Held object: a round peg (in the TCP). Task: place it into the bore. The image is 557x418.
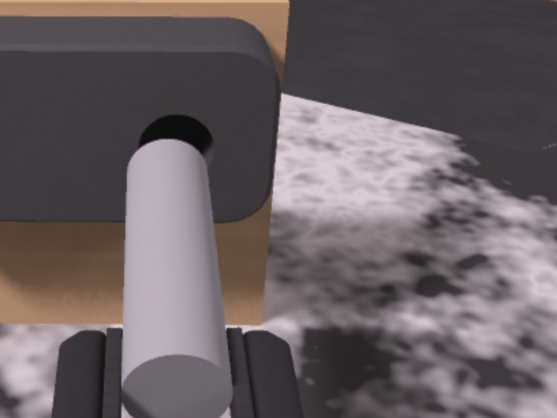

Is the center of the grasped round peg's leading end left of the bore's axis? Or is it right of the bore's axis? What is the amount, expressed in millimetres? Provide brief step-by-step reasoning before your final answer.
Tip at [167, 173], bore at [176, 149]
Gap along the axis ≈ 9.1 mm
Pushed straight in, it lands at [166, 144]
Its miss has a component of 9.5 px left
Scale that way ≈ 6.51 px/mm
Offset = 9.5 / 6.51 = 1.5 mm
=> Left, 1.5 mm
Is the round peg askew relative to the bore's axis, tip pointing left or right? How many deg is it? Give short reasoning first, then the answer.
Tip at [167, 173]
30 mm back along its center line: [173, 317]
If it were straight, that would be at [170, 301]
The difference has a component of 2.4 px right
At about 8.81 px/mm, that's 2.4 / 8.81 = 0.3 mm
Its back end leans asin(0.3 / 30) = 1° that way, so its tip points left
=> Left, 1°
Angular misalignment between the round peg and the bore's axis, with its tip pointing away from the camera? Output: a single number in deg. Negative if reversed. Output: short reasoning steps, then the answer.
If it were straight, the round peg would be seen about 29° from end-on
It's seen about 33° from end-on
Its back end leans 33 - 29 = 4° away from the camera, so its tip points toward the camera
=> -4
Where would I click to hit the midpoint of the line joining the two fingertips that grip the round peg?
[173, 341]
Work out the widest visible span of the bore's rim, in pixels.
76 px
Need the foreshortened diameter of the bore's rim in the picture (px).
67 px
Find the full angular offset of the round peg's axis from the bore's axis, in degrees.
5°
